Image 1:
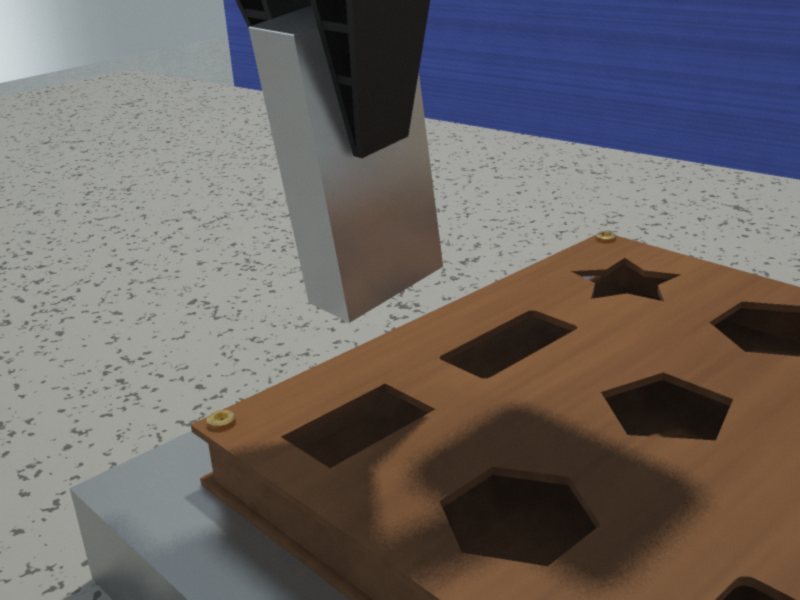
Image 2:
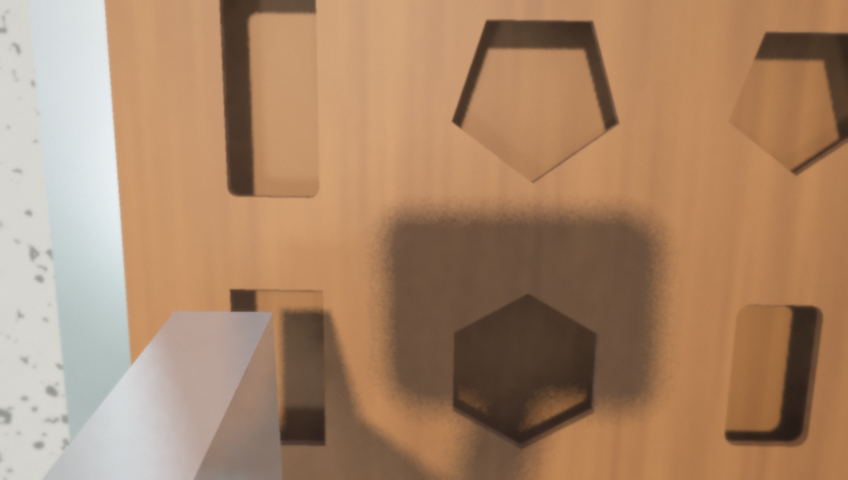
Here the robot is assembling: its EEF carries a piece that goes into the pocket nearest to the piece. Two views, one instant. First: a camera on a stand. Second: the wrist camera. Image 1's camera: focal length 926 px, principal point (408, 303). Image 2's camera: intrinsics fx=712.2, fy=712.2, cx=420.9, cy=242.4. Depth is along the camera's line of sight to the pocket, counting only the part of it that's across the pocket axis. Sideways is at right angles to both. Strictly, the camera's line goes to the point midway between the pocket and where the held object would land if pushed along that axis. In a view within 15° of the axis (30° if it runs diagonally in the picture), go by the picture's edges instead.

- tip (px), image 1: (377, 285)
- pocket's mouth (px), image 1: (359, 422)
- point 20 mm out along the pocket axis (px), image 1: (353, 349)
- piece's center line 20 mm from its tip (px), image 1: (363, 206)
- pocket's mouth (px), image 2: (278, 369)
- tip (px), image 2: (231, 397)
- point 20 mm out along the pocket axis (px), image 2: (254, 411)
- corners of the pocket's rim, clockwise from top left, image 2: (229, 289), (323, 290), (325, 446), (236, 444)
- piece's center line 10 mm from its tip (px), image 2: (213, 435)
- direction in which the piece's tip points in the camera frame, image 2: [0.00, -0.32, 0.95]
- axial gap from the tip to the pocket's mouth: 33.5 mm
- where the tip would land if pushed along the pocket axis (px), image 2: (277, 329)
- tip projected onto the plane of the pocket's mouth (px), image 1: (385, 408)
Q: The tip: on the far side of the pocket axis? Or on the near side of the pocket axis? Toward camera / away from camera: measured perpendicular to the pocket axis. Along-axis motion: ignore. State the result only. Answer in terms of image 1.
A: far side
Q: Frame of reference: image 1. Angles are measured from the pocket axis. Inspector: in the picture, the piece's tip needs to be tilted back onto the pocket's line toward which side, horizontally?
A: Left
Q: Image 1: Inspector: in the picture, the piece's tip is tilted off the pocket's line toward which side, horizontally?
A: Right
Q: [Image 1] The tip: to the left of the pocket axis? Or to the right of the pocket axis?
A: right
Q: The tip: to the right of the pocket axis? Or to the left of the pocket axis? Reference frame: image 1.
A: right
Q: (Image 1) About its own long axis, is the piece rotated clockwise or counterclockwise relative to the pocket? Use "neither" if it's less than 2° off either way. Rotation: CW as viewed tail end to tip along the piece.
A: neither
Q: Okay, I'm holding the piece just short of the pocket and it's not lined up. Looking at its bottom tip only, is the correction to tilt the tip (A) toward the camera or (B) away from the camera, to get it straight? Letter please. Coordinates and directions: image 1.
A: A
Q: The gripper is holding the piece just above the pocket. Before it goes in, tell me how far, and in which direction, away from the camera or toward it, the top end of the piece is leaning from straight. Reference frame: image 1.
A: 5.4 degrees, toward the camera
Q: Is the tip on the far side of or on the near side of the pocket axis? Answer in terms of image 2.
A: near side
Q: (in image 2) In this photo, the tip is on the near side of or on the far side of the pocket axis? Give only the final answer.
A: near side
